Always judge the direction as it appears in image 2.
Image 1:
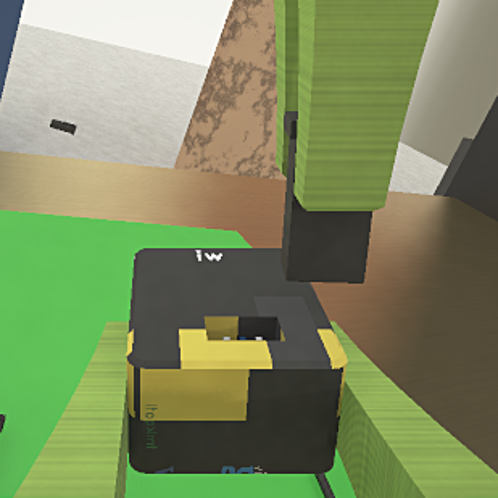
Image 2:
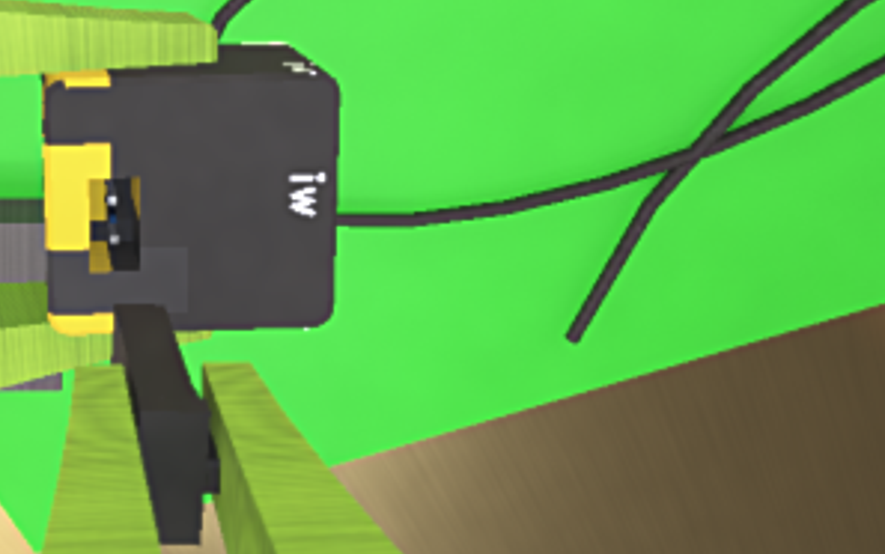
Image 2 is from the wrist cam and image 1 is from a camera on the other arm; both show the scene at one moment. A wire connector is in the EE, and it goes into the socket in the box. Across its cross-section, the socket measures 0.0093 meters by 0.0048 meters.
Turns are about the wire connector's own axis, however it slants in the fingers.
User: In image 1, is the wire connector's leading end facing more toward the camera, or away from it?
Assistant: Away
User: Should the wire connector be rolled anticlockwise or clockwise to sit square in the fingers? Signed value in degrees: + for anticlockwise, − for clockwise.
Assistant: 4
